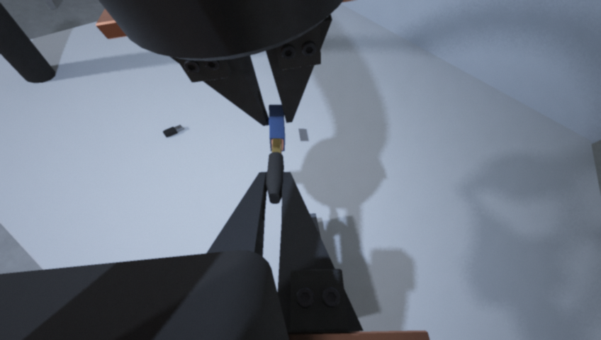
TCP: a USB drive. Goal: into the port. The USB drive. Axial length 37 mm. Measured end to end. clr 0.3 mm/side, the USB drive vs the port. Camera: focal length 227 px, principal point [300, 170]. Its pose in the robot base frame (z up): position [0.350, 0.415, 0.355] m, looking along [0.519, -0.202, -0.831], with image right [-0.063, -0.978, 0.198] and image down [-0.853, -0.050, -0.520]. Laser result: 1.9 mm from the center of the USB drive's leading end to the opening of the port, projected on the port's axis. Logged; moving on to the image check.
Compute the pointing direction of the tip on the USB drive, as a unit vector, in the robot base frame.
[0.99, -0.07, -0.11]
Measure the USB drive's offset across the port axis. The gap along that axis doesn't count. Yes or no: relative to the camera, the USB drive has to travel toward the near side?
No
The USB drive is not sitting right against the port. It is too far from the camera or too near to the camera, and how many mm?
Too near to the camera, by 2.8 mm.
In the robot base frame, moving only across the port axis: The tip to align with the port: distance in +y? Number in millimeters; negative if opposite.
-0.4
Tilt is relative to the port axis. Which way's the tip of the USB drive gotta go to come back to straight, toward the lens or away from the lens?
Toward
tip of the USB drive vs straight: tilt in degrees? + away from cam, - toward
+15°
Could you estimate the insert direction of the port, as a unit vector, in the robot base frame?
[0.99, 0.04, 0.14]
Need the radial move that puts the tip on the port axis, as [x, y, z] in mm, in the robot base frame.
[0.4, -0.4, -2.7]
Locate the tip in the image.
[277, 145]
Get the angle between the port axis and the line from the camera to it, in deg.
61°
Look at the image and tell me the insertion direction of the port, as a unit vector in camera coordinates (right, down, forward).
[-0.07, -0.92, 0.39]
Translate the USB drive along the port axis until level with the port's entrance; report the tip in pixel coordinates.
[277, 142]
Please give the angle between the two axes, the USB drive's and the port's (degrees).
16°
